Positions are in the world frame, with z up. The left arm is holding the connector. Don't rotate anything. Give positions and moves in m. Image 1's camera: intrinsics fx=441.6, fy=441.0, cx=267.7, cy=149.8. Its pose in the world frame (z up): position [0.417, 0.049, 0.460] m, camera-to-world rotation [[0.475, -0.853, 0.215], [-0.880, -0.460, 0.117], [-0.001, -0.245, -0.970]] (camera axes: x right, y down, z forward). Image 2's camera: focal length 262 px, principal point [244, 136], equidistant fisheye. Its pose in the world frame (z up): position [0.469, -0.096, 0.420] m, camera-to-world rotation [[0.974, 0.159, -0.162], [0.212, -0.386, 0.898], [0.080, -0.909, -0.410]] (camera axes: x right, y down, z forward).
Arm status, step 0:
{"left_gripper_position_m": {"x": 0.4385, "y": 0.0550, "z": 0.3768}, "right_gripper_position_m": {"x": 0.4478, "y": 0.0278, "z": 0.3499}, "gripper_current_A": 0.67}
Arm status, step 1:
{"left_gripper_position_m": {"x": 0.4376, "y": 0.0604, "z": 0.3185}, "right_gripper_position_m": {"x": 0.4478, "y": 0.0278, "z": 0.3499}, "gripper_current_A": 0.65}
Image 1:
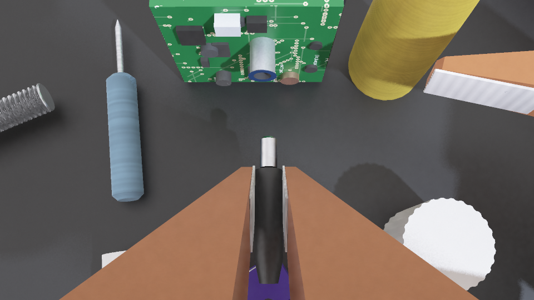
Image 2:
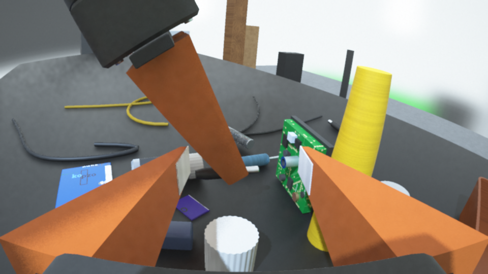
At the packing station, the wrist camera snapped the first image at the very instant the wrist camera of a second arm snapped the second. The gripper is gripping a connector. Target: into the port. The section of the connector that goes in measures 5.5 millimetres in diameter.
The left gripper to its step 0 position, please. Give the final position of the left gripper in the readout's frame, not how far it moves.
{"x": 0.4385, "y": 0.0550, "z": 0.3768}
